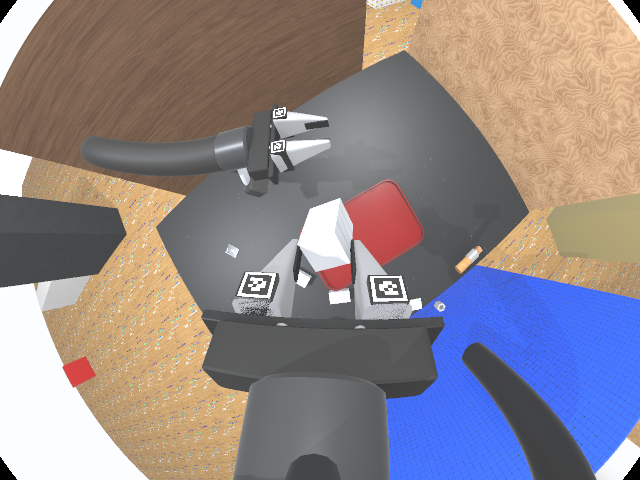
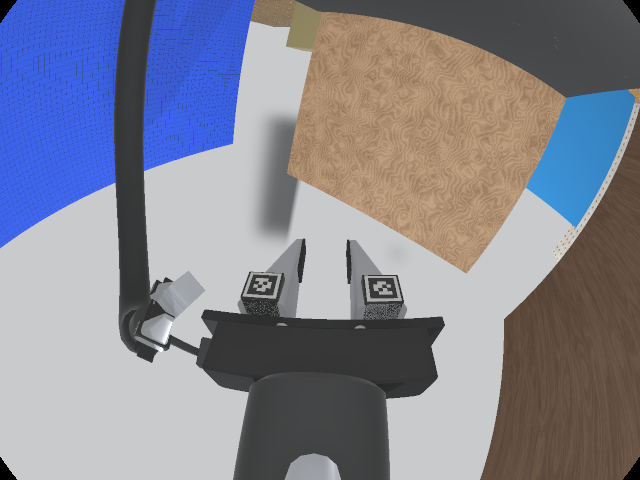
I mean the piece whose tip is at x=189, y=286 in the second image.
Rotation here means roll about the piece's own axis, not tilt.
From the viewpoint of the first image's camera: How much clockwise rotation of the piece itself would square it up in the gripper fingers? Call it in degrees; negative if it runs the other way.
25.5
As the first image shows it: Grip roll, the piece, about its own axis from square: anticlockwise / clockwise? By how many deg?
25.5 deg anticlockwise
